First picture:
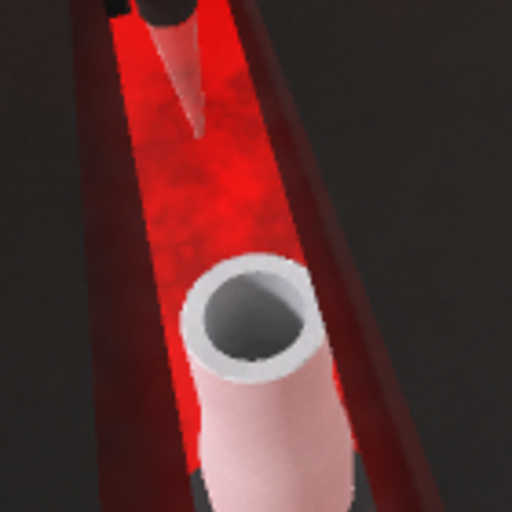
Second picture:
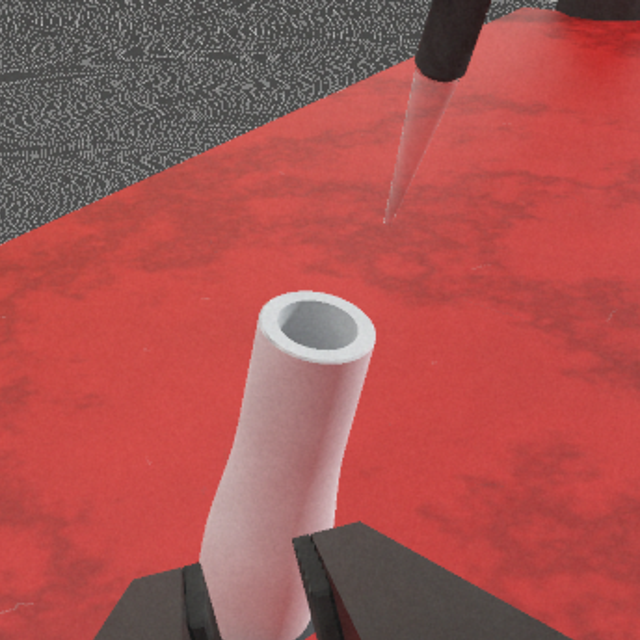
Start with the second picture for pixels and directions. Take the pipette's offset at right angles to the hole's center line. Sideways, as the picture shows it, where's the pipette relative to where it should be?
Too far right

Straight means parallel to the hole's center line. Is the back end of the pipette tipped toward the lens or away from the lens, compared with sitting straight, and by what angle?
Toward the lens, 3°

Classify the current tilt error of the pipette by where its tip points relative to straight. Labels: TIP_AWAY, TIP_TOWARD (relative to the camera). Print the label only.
TIP_AWAY

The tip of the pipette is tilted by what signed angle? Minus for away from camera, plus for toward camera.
-3°

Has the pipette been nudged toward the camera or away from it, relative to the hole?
Toward it

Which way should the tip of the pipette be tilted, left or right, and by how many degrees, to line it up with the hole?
Right, 3 degrees

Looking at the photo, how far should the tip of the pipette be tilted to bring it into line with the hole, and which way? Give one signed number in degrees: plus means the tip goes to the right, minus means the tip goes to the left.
3°
